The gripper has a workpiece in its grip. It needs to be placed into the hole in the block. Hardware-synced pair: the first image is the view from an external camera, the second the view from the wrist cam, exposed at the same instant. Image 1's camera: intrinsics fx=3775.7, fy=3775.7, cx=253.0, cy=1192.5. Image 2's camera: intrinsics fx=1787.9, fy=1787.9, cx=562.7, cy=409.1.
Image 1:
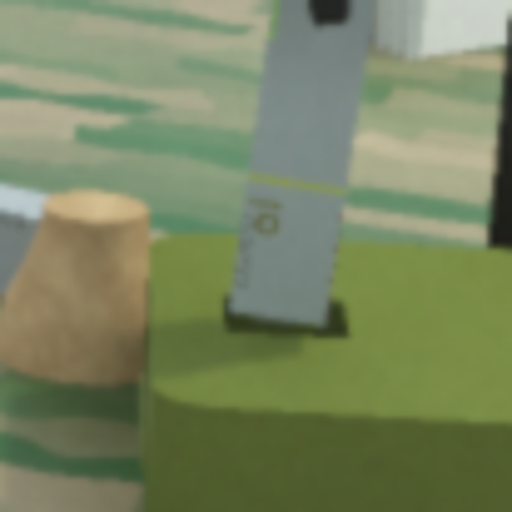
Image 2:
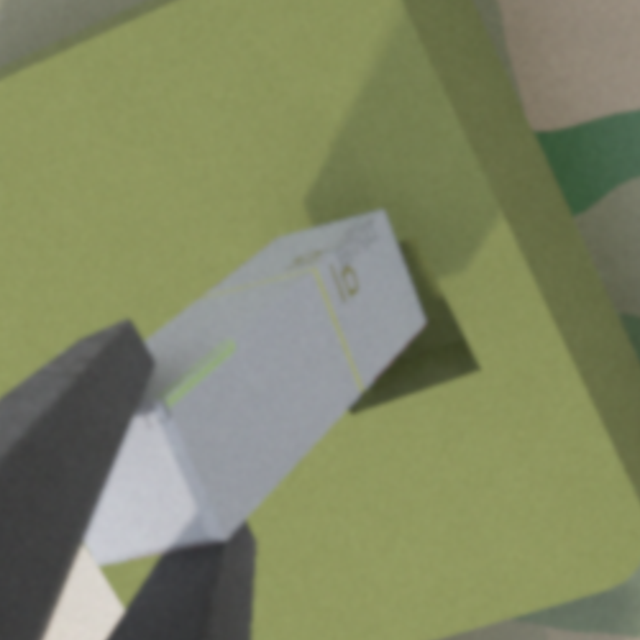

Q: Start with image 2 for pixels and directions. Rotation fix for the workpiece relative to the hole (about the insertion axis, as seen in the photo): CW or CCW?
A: CCW
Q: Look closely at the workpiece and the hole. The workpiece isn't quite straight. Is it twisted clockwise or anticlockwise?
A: clockwise
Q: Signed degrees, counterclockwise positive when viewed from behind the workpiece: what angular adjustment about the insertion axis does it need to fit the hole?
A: +5
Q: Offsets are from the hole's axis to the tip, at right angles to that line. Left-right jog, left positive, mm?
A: -2 mm
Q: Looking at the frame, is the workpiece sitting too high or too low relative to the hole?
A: Too high
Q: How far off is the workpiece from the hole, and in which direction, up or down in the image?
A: 8 mm up
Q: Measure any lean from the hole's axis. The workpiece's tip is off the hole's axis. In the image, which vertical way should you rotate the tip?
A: Up
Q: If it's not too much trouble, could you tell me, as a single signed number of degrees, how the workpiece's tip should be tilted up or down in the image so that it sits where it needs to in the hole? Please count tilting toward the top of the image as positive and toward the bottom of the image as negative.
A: +2°
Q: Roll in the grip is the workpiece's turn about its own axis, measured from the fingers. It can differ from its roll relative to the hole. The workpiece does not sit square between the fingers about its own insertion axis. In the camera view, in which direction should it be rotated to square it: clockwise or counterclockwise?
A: Counterclockwise
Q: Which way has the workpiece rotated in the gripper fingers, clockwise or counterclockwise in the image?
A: Clockwise
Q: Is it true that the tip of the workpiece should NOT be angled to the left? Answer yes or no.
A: no
